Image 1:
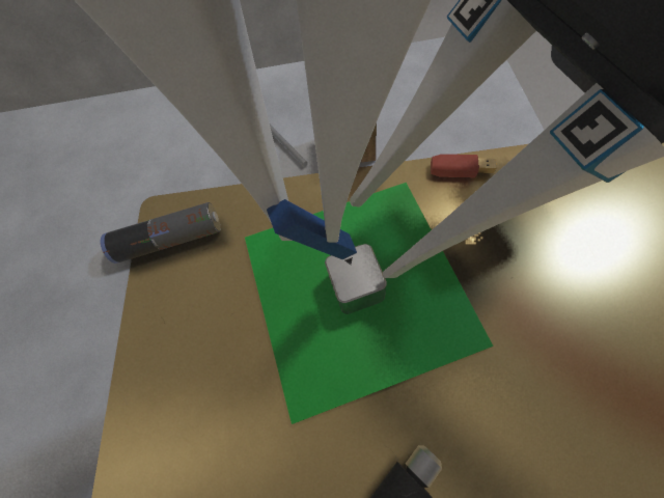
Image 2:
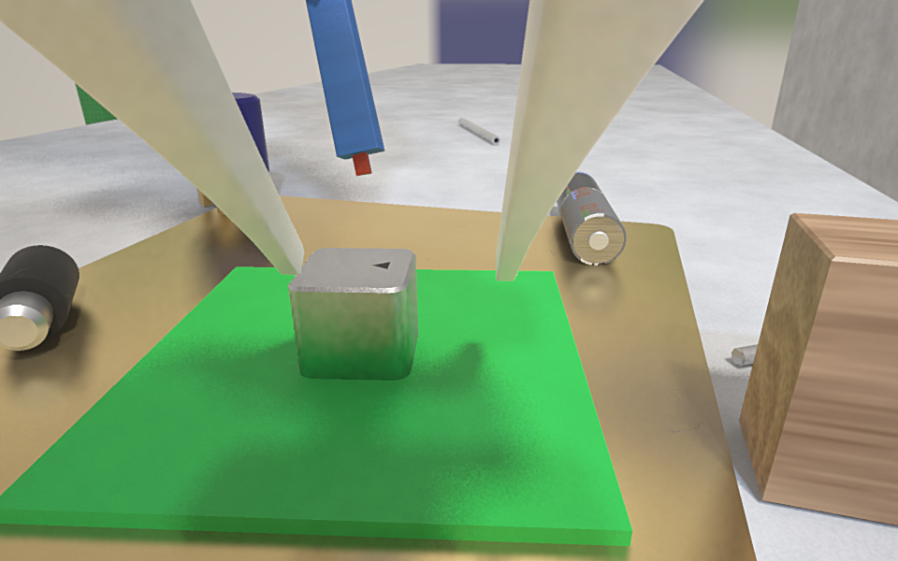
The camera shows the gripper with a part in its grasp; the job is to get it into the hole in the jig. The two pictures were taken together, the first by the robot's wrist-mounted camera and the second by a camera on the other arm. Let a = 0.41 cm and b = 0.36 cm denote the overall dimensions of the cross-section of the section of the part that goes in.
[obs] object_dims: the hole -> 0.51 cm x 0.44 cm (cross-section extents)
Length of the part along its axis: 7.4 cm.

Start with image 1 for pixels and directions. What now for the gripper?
Tilt the part's upper end 14 deg to the right and 15 deg away from the viewer, pivoting on its lower end. Shift the part 3.0 mm away from the viewer. Then push it straight in.
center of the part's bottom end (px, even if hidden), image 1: (348, 247)
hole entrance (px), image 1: (349, 261)
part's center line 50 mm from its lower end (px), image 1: (310, 230)
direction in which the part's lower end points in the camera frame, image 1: [0.28, 0.14, 0.95]
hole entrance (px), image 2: (383, 265)
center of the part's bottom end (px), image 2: (365, 174)
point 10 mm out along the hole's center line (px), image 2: (381, 228)
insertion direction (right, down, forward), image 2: [0.01, 0.91, 0.40]
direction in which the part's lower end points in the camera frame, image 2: [0.19, 0.98, 0.10]
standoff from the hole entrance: 23.6 mm
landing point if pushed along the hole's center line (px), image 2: (371, 264)
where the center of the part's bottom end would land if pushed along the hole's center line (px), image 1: (350, 265)
